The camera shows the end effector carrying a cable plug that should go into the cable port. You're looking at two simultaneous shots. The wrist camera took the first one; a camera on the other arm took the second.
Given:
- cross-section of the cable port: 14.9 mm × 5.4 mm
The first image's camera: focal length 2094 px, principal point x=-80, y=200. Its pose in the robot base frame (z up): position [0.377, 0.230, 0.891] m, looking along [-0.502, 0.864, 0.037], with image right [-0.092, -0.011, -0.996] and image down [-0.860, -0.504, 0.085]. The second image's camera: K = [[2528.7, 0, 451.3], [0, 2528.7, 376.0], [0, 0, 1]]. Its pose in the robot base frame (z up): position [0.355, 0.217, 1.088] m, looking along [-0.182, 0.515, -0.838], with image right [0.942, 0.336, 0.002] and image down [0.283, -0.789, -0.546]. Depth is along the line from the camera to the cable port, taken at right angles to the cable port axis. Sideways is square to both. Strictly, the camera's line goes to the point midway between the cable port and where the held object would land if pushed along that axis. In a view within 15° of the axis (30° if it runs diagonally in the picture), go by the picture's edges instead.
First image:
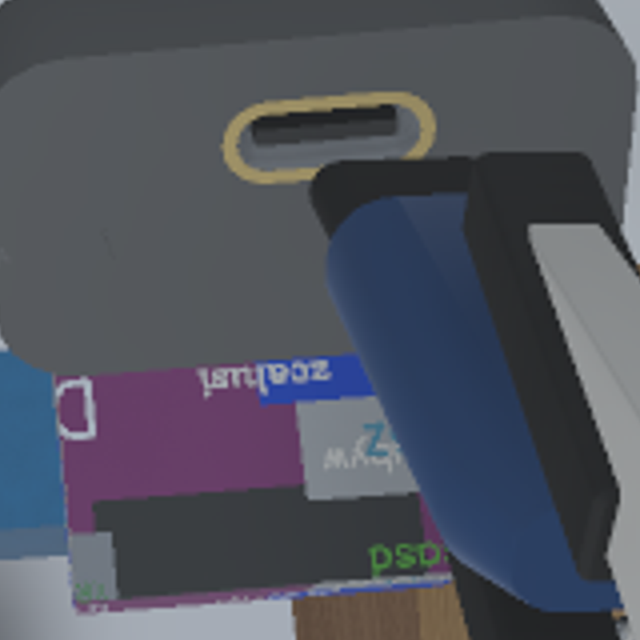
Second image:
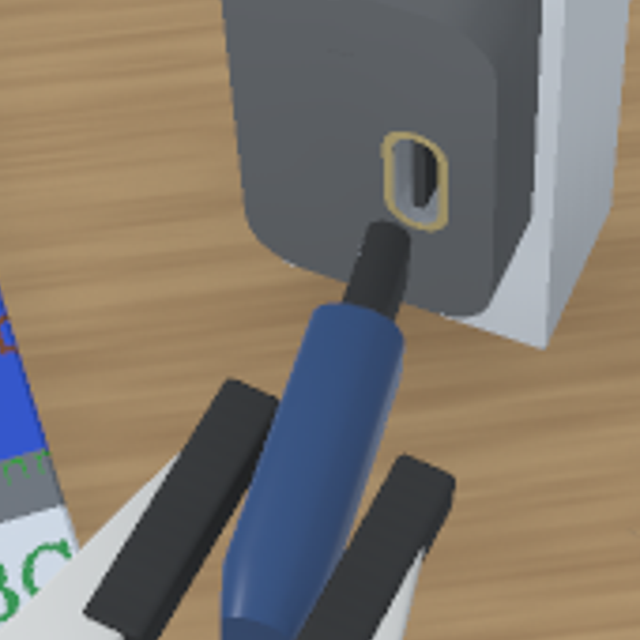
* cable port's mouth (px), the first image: x=328, y=137
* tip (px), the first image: x=400, y=186
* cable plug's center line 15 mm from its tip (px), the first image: x=453, y=276
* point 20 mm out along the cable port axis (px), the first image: x=377, y=279
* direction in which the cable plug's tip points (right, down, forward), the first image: [-0.04, -0.43, 0.90]
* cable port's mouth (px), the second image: x=415, y=181
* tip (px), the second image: x=387, y=256
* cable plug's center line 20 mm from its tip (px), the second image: x=336, y=406
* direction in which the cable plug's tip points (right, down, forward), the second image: [0.26, -0.83, 0.50]
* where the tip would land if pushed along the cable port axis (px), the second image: x=415, y=204
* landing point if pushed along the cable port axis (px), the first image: x=380, y=134
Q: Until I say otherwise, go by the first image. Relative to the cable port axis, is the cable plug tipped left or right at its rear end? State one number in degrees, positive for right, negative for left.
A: 4
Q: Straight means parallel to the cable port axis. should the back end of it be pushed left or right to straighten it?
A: left
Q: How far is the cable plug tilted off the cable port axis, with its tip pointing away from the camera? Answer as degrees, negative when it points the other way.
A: 6
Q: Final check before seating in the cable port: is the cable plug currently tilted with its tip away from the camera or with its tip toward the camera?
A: It is tilted with its tip 6° away from the camera.
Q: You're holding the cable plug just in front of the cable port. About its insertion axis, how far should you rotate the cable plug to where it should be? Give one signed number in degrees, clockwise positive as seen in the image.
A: -5°
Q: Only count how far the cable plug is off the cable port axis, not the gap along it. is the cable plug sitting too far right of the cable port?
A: yes
